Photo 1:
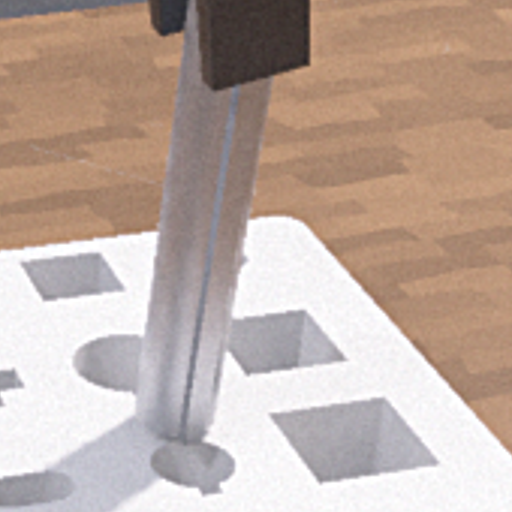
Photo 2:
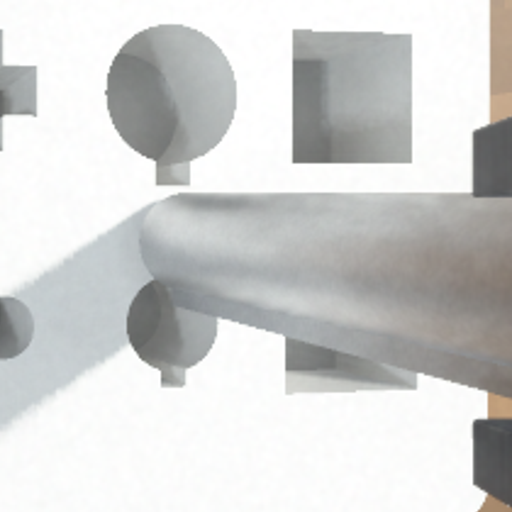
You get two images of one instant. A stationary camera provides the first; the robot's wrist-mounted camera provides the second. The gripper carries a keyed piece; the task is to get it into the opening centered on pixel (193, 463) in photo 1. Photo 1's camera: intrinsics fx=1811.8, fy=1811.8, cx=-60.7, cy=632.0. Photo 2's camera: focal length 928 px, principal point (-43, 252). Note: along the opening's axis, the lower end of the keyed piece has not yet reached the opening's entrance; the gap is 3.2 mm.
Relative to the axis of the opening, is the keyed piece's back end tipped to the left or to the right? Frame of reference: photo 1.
right
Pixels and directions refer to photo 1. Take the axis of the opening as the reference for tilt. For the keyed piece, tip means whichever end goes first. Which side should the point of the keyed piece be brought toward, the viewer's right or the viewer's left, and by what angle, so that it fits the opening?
The viewer's right, 3°
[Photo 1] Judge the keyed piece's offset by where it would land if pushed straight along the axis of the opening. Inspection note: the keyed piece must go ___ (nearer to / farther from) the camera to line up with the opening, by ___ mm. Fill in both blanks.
Nearer to, 15.8 mm
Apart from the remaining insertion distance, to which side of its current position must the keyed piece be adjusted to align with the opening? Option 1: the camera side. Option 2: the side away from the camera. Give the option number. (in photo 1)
1
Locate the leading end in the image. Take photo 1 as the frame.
(174, 413)
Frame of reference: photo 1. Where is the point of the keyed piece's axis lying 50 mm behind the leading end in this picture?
(203, 224)
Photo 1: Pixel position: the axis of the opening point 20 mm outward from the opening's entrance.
(200, 389)
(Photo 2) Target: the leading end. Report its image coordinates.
(184, 241)
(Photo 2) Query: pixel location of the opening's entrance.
(173, 323)
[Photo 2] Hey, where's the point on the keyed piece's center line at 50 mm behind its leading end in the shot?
(337, 258)
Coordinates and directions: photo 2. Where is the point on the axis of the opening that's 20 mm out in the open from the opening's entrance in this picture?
(217, 333)
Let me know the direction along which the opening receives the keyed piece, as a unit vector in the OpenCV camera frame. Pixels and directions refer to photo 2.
[-0.17, -0.02, 0.99]
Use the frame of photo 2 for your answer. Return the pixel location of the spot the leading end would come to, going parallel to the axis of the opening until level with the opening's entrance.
(178, 241)
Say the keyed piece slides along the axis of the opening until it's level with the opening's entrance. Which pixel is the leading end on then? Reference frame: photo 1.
(173, 424)
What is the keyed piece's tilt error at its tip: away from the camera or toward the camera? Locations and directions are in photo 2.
The tip is off by 2° toward the camera.
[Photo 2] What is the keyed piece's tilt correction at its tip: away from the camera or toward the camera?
The tip needs 2° away from the camera.
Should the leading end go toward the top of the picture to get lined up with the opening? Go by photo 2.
no
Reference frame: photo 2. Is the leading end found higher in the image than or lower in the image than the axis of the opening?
higher
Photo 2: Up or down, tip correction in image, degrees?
Down 3°
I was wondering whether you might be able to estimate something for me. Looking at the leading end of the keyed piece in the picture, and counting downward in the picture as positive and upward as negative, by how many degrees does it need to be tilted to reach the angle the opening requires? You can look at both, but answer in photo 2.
+3°
